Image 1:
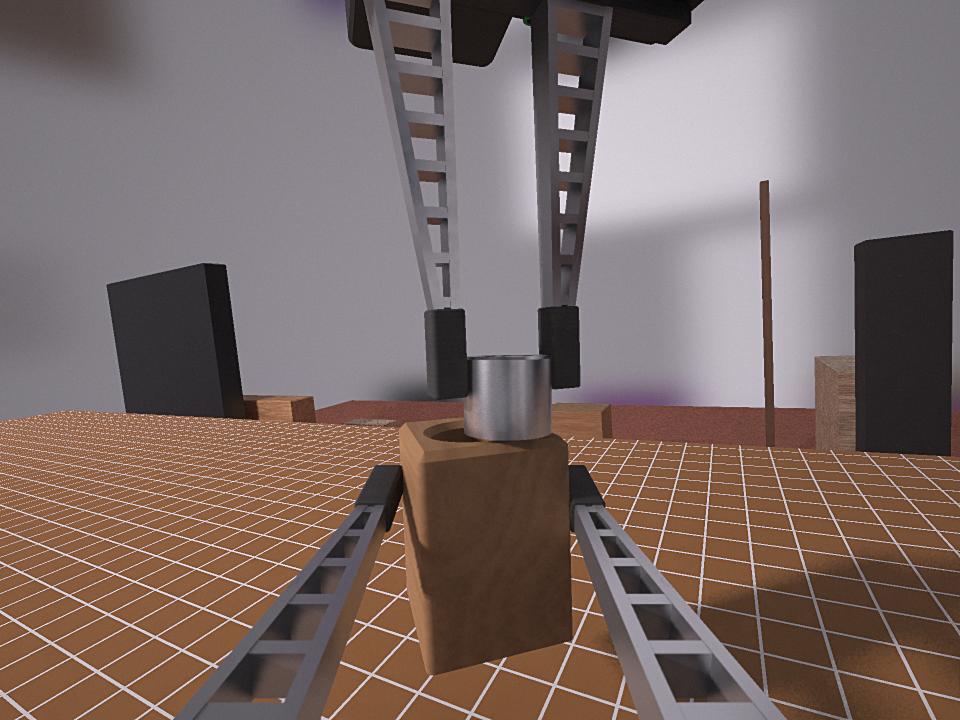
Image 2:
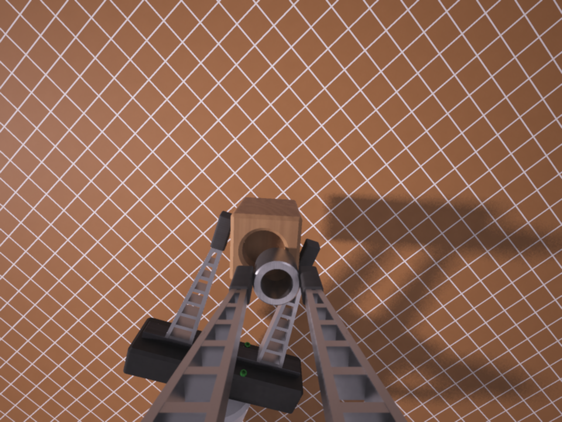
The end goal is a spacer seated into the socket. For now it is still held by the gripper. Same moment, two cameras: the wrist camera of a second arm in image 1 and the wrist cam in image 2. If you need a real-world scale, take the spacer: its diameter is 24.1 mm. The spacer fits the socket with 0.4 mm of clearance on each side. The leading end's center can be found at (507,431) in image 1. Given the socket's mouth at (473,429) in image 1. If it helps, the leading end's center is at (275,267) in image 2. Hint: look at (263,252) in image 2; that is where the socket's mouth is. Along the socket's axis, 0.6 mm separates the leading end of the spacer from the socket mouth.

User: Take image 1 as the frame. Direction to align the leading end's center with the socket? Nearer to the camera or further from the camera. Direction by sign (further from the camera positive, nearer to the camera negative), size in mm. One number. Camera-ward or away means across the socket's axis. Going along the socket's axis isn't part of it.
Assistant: 6
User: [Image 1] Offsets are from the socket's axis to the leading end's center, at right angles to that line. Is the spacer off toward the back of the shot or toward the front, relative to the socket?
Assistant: Toward the front
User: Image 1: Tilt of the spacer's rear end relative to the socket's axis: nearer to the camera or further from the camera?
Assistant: Further
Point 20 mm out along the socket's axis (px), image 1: (470,360)
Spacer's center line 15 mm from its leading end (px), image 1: (507,376)
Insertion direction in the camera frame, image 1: [0.04, 1.00, 0.07]
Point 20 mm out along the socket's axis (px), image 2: (261,267)
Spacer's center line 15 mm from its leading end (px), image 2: (276,279)
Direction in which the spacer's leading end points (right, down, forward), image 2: [-0.04, -0.20, 0.98]
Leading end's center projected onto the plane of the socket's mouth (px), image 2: (275,267)
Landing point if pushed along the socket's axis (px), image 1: (508,433)
